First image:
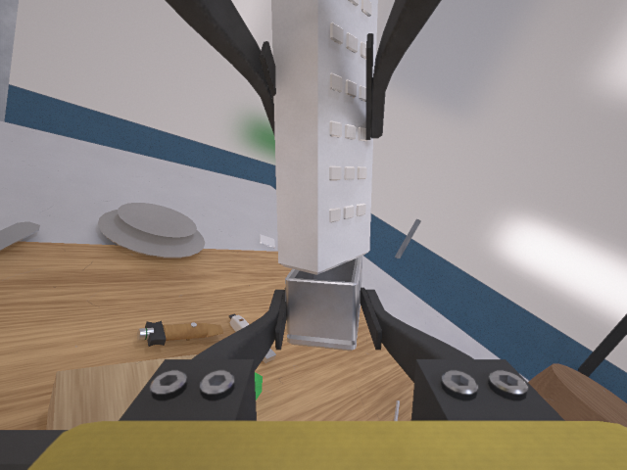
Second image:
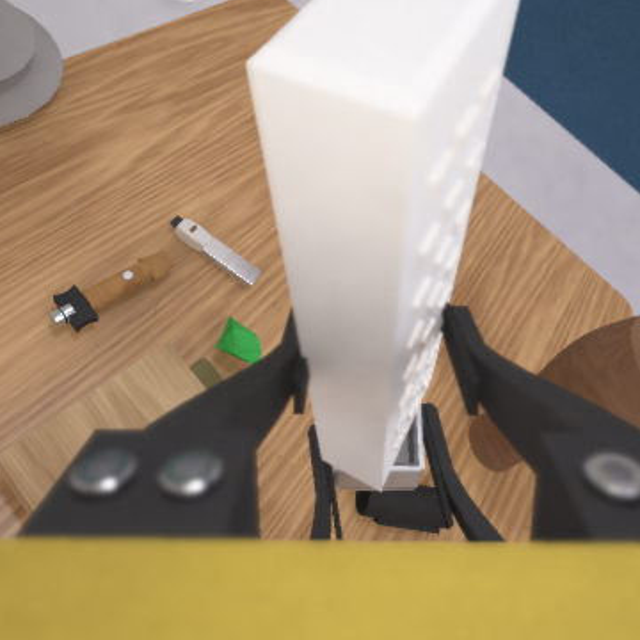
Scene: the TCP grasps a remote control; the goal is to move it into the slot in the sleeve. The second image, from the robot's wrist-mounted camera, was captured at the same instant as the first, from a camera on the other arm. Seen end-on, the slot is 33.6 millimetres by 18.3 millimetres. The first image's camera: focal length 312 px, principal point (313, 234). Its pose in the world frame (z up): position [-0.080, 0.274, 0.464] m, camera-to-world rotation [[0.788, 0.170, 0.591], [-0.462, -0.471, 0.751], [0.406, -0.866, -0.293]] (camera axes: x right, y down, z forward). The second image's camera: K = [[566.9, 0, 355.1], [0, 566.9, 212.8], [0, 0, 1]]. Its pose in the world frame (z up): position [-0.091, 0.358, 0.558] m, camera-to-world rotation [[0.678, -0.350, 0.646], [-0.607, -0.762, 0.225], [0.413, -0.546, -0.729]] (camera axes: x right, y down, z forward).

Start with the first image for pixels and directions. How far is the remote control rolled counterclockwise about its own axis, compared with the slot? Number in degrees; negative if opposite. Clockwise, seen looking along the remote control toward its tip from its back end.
-27
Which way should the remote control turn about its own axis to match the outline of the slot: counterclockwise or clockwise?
Counterclockwise
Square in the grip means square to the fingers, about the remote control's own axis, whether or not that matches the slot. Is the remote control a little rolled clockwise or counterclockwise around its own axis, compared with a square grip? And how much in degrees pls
27° clockwise
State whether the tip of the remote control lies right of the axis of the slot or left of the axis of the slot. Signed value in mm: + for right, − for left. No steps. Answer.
-0.7
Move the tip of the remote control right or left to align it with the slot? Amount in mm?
0.7 mm right
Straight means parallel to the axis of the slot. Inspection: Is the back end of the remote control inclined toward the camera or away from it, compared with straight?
The back end is inclined 3° away from the camera.
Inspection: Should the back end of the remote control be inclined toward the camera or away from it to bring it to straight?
The back end should be inclined 3° toward the camera.
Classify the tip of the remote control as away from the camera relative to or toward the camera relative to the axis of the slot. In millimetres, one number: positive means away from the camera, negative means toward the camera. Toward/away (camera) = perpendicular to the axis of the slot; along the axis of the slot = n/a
-7.3
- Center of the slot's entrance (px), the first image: (329, 261)
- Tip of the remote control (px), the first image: (327, 260)
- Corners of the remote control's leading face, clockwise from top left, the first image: (284, 266), (334, 249), (364, 254), (317, 274)
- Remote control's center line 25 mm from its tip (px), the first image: (327, 185)
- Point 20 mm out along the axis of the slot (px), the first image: (329, 206)
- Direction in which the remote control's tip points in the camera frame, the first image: [0.00, 0.98, 0.20]
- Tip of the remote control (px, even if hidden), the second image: (379, 418)
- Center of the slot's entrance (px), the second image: (377, 394)
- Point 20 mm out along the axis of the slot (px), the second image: (379, 365)
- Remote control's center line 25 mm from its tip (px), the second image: (381, 378)
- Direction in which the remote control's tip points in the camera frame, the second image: [0.01, 0.63, 0.77]
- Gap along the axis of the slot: 2.9 mm
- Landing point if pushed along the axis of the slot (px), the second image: (378, 422)
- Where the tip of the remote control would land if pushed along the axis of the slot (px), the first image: (327, 268)
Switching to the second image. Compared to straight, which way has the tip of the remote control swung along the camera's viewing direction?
Toward the camera
